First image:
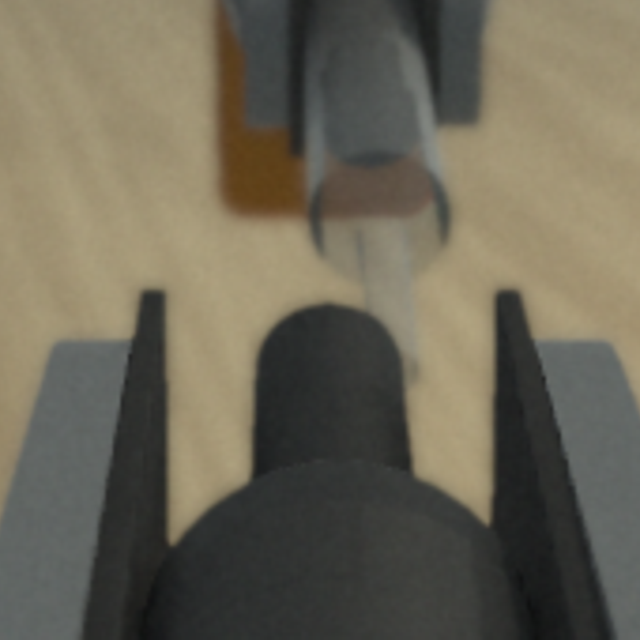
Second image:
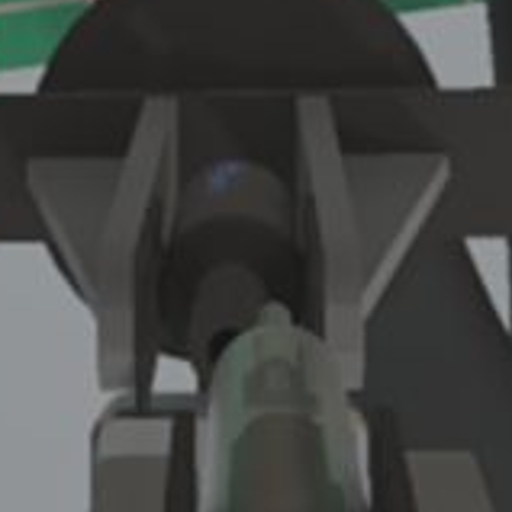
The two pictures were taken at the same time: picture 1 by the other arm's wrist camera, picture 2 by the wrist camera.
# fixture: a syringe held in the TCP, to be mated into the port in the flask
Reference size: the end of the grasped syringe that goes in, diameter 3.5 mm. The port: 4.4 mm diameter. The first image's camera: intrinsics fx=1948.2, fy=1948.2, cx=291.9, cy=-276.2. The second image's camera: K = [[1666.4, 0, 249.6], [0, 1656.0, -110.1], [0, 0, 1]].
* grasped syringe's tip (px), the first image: (396, 372)
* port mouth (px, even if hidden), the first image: (328, 371)
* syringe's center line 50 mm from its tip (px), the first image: (365, 81)
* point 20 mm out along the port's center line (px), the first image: (322, 216)
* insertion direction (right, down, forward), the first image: [0.00, 0.17, -0.99]
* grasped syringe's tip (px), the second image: (273, 318)
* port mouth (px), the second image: (229, 350)
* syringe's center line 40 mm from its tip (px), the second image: (282, 471)
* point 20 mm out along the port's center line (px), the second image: (226, 415)
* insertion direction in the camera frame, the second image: [0.00, 0.00, 1.00]
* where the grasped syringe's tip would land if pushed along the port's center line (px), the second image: (272, 289)
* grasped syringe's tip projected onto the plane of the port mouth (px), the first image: (407, 474)
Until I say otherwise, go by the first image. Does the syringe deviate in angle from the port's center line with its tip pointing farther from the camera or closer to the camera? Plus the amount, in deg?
0 degrees
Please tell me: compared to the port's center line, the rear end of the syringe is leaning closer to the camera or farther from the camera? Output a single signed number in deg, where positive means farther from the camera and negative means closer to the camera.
0
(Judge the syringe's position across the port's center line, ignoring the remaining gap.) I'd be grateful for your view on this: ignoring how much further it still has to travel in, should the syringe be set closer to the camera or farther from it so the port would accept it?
closer
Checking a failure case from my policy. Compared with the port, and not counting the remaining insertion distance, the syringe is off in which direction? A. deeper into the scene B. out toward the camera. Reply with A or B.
A
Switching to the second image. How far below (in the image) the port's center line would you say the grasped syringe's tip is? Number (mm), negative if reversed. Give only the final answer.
-6
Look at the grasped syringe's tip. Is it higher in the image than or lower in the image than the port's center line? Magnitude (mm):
higher, 6 mm
